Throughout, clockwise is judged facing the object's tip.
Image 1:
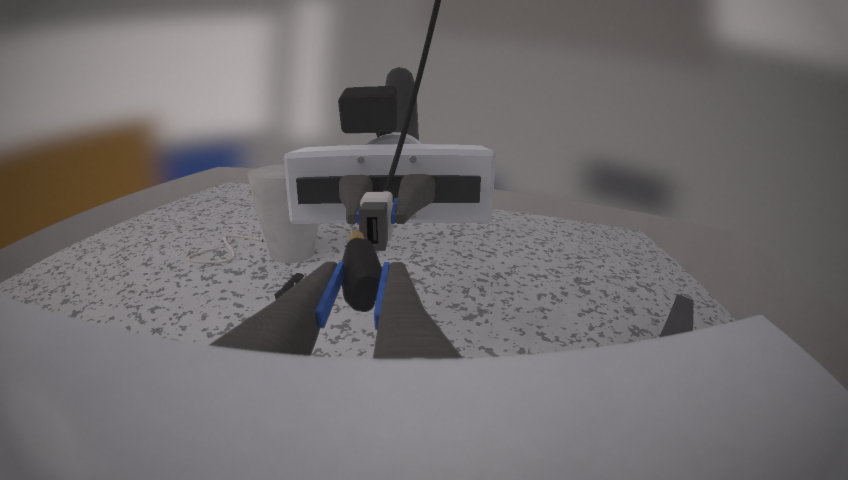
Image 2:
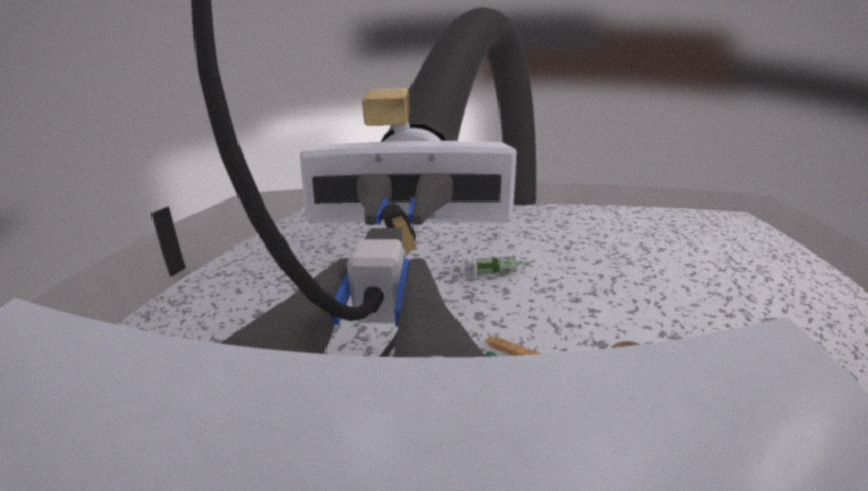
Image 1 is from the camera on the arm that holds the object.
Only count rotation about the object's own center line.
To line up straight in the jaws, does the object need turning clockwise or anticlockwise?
Clockwise
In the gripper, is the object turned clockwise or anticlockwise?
Anticlockwise
